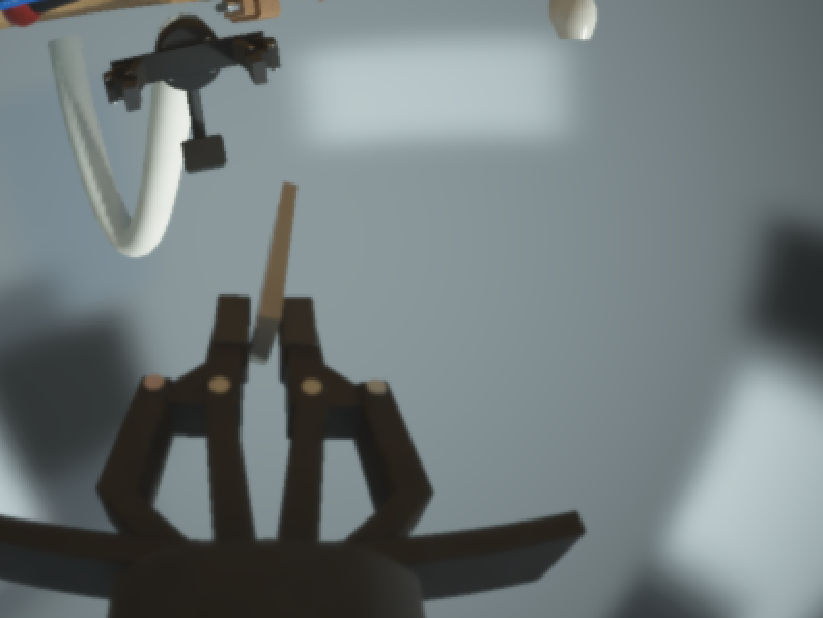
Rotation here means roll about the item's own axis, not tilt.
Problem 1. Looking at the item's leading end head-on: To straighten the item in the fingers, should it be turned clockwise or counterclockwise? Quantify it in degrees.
clockwise, 10°
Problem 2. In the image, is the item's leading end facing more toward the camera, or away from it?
away
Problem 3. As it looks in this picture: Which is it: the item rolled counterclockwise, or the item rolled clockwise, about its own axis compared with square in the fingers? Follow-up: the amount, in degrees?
clockwise, 10°
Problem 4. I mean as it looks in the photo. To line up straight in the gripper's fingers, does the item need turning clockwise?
no
